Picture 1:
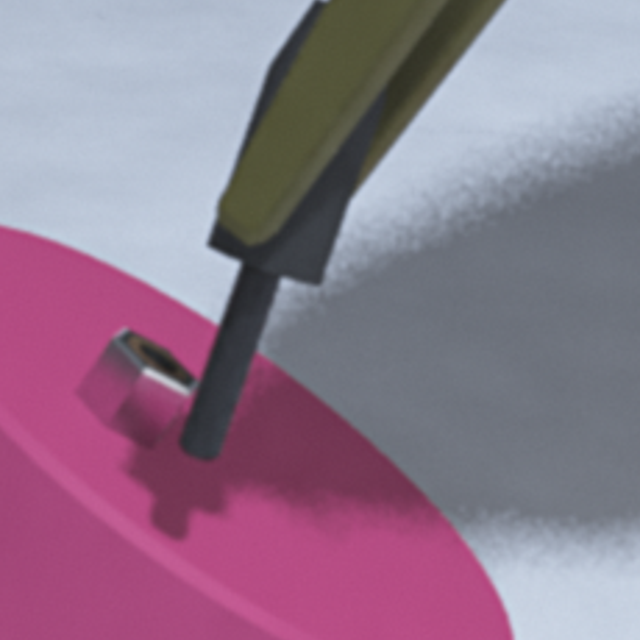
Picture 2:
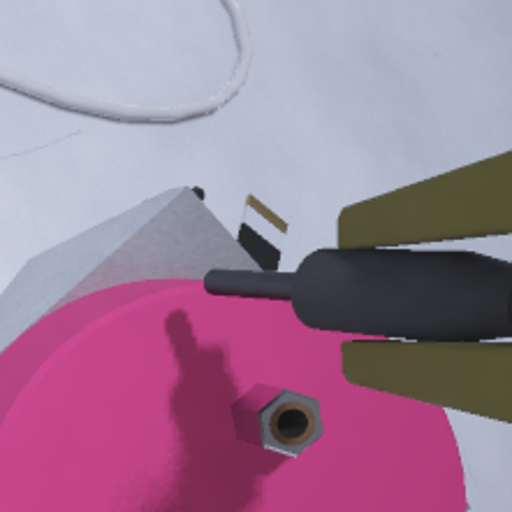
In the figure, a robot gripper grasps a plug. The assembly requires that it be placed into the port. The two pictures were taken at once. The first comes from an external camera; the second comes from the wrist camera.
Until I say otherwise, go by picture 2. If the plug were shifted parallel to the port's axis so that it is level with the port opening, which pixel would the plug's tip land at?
(203, 281)
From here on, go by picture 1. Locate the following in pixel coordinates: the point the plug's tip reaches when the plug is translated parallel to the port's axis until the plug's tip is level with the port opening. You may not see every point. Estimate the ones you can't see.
(183, 474)
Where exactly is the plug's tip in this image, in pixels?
(196, 455)
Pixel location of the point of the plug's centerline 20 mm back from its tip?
(270, 243)
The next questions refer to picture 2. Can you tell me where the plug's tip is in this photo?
(210, 281)
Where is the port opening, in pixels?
(292, 423)
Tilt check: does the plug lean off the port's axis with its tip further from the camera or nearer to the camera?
nearer
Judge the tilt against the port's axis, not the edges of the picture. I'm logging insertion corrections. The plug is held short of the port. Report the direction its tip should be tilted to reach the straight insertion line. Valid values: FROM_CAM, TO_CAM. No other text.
FROM_CAM
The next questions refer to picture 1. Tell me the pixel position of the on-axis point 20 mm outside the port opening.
(268, 199)
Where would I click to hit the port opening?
(157, 358)
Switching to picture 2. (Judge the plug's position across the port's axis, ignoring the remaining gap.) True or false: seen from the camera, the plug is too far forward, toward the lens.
True
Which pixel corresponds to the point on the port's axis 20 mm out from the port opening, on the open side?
(389, 449)
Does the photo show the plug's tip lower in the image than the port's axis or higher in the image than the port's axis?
higher
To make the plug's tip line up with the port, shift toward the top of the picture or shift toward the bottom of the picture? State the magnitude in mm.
down, 19.5 mm
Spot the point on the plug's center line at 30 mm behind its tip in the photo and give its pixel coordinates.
(416, 294)
